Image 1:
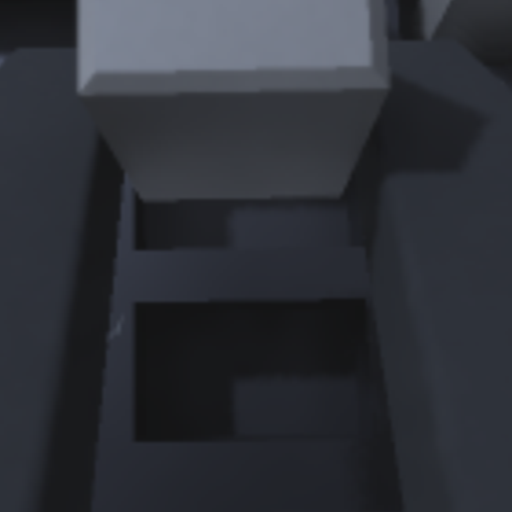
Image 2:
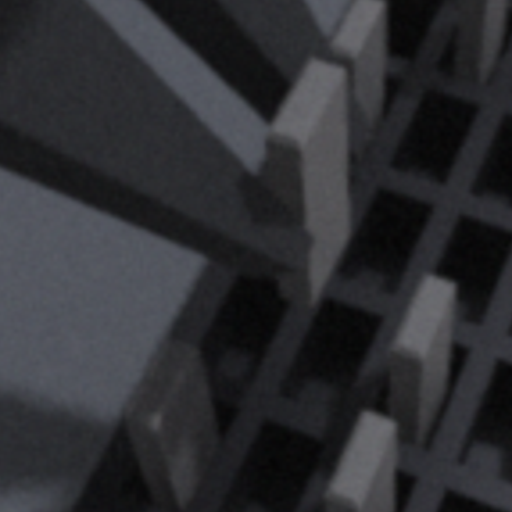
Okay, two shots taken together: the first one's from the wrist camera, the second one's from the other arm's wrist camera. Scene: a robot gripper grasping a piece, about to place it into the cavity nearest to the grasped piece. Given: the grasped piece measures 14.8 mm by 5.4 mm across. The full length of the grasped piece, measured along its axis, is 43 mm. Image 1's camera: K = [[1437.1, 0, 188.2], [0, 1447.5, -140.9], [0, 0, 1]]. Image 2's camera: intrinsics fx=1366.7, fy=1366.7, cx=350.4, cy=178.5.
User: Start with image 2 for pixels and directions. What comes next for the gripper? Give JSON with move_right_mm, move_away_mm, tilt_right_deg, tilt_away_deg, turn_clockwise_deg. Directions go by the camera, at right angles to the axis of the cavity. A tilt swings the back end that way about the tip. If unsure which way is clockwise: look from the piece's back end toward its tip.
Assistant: {"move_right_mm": 1.7, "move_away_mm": -1.5, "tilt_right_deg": 0, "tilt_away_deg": 0, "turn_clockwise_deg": 0}

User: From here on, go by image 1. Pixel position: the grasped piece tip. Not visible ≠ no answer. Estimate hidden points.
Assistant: (240, 163)

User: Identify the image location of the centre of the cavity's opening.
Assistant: (246, 182)

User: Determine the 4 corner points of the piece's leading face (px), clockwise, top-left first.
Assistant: (154, 141), (325, 137), (327, 186), (154, 189)

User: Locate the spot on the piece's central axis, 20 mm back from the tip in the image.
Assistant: (237, 117)

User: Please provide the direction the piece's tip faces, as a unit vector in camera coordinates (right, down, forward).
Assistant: [0.04, 0.34, 0.94]

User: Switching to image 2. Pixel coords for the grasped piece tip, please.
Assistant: (315, 267)

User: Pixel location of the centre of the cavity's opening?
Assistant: (331, 355)

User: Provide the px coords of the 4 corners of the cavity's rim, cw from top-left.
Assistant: (324, 294), (385, 316), (338, 418), (275, 394)

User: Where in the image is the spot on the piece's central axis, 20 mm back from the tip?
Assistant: (311, 197)

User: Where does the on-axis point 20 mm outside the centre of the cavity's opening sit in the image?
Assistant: (328, 298)

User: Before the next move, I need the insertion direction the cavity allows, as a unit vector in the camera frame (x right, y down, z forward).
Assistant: [0.01, 0.57, 0.82]

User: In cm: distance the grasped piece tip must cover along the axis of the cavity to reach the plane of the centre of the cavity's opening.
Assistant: 2.77 cm

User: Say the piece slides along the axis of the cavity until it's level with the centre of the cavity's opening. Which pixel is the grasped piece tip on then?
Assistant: (321, 348)

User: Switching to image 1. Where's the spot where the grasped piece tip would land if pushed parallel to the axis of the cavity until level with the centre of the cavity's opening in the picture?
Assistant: (241, 206)

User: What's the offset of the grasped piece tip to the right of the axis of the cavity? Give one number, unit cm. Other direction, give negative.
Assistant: -0.05
